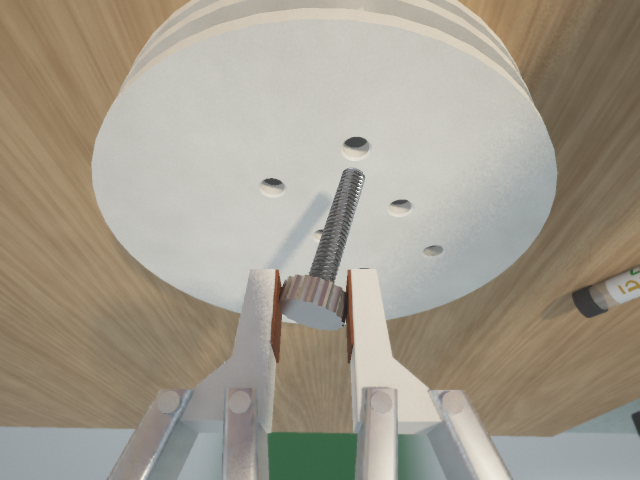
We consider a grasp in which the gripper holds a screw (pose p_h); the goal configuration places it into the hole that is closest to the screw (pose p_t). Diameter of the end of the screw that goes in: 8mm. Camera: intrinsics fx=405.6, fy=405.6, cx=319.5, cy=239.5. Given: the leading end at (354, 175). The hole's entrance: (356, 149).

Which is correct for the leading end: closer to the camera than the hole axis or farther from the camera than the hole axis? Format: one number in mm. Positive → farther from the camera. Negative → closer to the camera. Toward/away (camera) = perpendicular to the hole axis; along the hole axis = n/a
-0.3
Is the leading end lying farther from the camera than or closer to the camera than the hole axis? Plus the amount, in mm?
0.3 mm closer
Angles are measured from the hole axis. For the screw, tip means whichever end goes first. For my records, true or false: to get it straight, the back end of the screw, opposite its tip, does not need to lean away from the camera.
True
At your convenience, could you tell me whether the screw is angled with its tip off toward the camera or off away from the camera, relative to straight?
Toward
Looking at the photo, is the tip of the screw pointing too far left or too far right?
It's pointing too far right.
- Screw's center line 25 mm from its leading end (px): (334, 236)
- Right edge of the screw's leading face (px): (365, 176)
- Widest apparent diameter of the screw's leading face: 23 px
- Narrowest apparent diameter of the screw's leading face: 15 px
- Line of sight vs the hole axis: 41.4°
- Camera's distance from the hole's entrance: 14.6 cm
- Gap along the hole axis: 13.0 mm
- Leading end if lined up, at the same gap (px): (357, 175)
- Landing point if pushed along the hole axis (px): (353, 148)
